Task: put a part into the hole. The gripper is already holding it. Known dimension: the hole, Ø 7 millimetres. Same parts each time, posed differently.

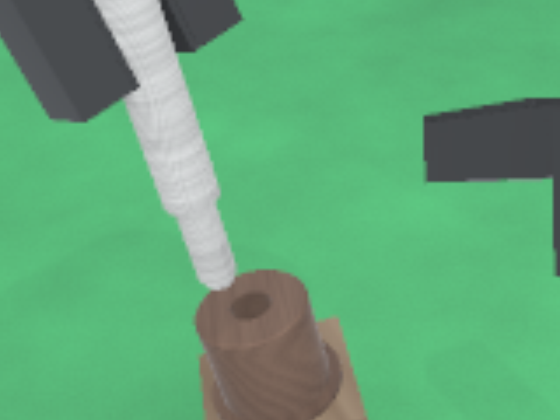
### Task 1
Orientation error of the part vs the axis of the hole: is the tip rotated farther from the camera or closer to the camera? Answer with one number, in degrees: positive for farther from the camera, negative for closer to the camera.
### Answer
1
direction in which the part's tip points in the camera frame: [0.17, 0.77, 0.62]

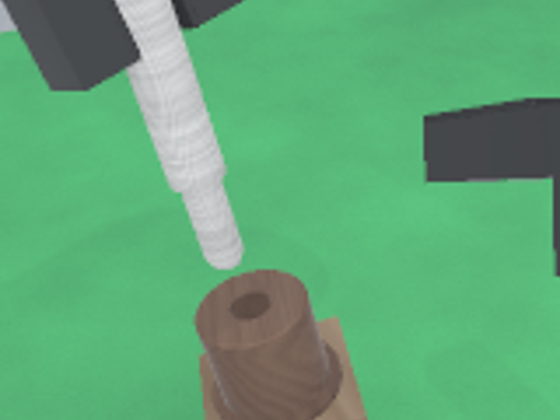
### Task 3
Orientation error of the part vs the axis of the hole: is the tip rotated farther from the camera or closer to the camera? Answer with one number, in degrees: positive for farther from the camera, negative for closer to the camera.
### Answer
0
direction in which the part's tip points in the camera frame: [0.18, 0.78, 0.60]

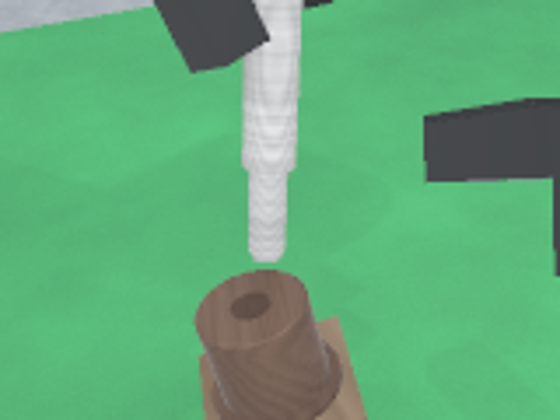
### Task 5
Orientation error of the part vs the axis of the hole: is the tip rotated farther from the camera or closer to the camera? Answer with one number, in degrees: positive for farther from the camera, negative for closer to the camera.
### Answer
-11
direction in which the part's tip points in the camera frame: [-0.07, 0.92, 0.38]

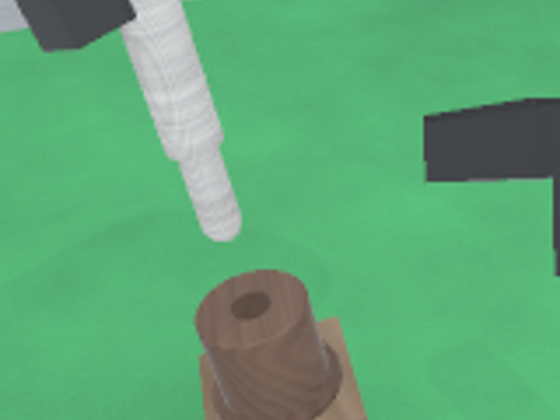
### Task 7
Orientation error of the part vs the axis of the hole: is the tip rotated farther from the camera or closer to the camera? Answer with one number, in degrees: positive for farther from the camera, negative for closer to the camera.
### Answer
0
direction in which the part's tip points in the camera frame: [0.18, 0.78, 0.60]

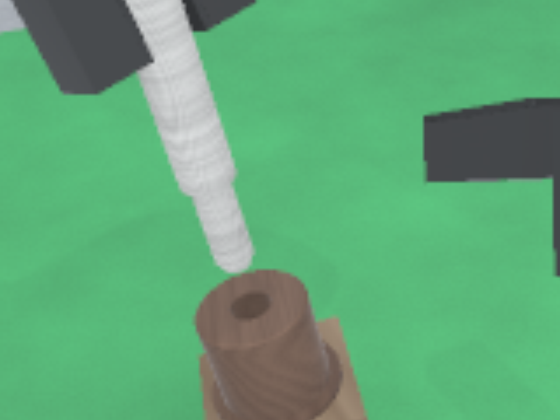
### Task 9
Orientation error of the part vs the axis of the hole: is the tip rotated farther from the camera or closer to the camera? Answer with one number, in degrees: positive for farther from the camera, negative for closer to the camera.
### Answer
0
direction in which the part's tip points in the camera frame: [0.18, 0.78, 0.60]

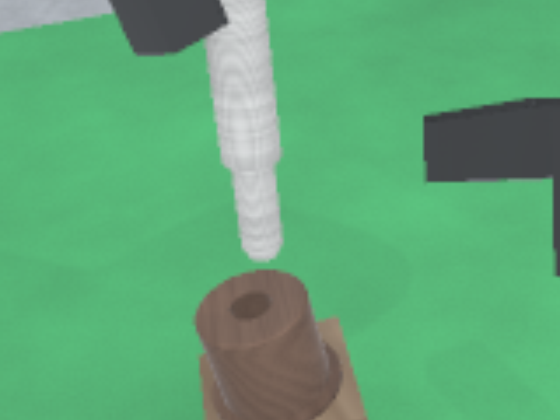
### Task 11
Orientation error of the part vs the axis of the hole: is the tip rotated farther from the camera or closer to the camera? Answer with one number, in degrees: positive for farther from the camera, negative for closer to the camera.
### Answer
-4
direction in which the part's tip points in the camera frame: [0.05, 0.85, 0.52]
